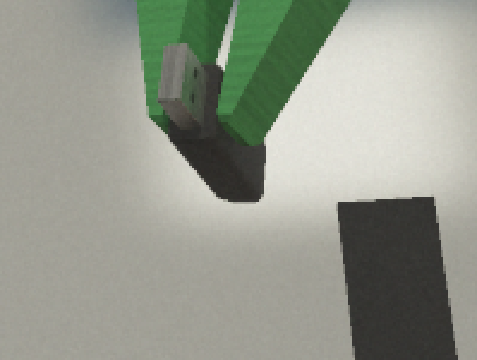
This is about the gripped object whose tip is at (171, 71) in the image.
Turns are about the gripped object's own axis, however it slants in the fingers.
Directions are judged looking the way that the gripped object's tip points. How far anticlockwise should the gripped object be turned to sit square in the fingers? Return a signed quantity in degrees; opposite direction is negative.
+7
